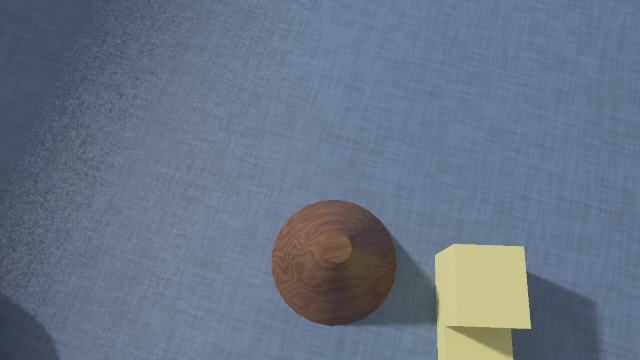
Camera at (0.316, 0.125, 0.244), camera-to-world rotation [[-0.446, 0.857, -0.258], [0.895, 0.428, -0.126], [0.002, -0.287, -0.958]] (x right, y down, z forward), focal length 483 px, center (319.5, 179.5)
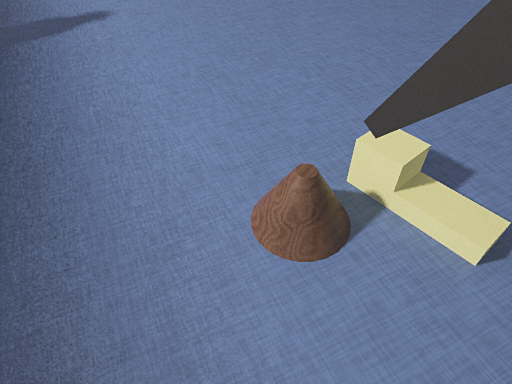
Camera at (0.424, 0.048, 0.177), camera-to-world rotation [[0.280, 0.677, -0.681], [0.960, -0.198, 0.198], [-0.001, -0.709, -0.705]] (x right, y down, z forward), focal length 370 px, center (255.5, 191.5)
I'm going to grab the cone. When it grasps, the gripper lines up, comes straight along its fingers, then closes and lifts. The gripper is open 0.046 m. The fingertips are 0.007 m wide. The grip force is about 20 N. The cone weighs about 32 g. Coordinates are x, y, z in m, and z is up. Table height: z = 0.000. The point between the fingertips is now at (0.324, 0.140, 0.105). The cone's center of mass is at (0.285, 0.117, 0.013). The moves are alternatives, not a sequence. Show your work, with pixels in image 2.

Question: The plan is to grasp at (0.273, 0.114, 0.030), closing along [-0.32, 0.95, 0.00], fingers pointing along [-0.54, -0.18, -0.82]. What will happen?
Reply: Open fingertips: (259, 189) and (320, 159)
Their height above the table: 0.030 m
Way in: clear.
The fingers overlap it by 0.018 m from their tips.
They meet a corner or a slope.
That's too steep for friction to hold.
Answer: It slips out as the fingers close.

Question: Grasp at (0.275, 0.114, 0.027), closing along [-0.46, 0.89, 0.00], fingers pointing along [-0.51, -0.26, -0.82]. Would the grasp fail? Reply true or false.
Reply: Open fingertips: (265, 197) and (317, 161)
Their height above the table: 0.027 m
Way in: clear.
The fingers overlap it by 0.021 m from their tips.
They meet a corner or a slope.
That's too steep for friction to hold.
Answer: true
